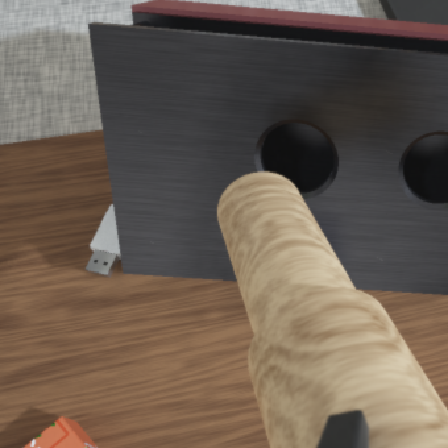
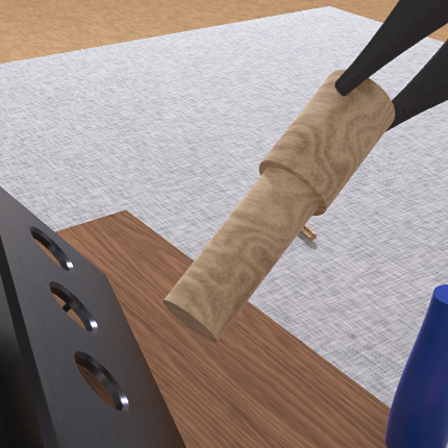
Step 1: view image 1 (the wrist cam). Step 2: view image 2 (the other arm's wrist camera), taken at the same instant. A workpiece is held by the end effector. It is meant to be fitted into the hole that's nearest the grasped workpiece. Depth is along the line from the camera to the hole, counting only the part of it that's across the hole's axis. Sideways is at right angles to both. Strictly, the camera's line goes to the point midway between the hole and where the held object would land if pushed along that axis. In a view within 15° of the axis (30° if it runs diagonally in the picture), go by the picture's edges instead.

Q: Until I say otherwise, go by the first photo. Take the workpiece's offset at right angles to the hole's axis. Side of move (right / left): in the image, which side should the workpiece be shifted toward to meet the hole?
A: Right
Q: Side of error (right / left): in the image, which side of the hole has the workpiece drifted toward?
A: Left
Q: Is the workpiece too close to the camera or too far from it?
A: Too far
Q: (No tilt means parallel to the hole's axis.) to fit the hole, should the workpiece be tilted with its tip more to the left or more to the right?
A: right
